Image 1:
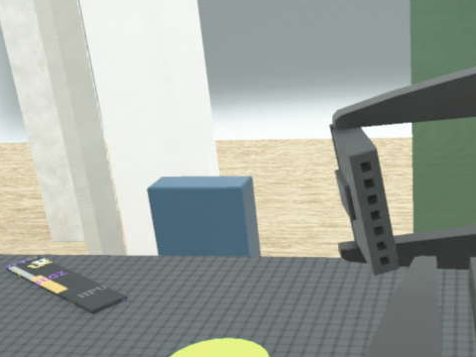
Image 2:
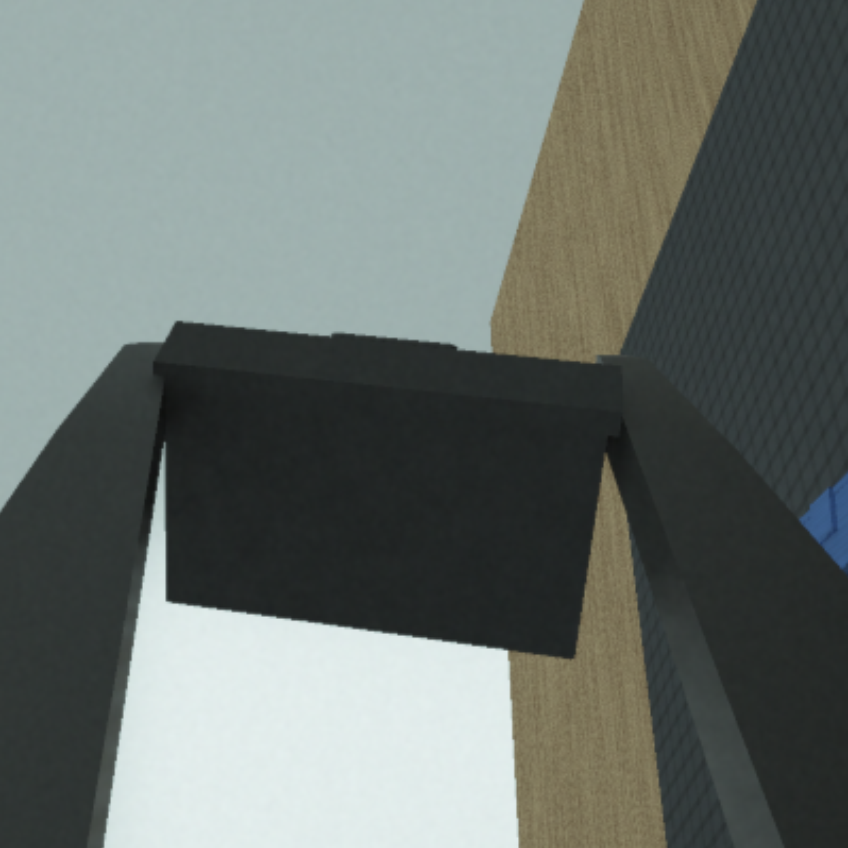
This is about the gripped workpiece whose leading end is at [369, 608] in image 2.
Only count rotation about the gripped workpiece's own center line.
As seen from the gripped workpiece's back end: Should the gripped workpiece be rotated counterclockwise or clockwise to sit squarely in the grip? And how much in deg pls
counterclockwise, 10 degrees

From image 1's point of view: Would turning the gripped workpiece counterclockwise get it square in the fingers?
no

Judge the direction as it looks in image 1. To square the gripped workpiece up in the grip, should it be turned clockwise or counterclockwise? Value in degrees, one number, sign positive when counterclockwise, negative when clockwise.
-10
